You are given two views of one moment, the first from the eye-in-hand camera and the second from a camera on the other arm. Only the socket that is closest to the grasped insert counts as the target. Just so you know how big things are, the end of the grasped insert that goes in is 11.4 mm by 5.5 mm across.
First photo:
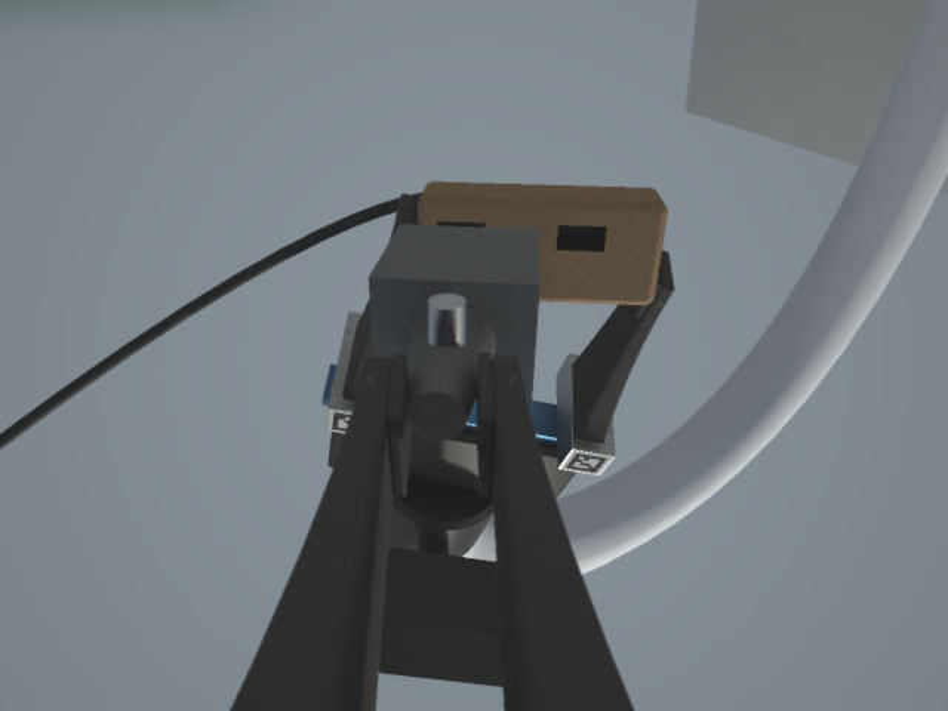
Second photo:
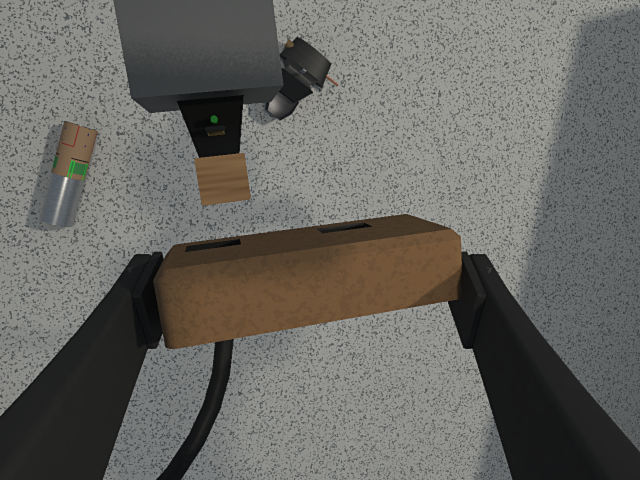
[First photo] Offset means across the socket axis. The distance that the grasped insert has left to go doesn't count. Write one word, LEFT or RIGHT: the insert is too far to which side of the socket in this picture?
RIGHT

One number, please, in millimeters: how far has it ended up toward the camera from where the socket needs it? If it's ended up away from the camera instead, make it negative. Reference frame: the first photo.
+1.4 mm

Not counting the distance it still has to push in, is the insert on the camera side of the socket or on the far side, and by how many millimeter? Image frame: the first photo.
On the camera side, 1.4 mm.

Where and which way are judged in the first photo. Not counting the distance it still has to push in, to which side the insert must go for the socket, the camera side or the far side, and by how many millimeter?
To the far side, 1.4 mm.

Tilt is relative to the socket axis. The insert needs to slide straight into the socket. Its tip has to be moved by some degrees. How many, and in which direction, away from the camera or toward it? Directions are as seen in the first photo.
2 degrees, toward the camera.

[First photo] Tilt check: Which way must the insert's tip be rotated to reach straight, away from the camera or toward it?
The tip must be rotated 2° toward the camera.
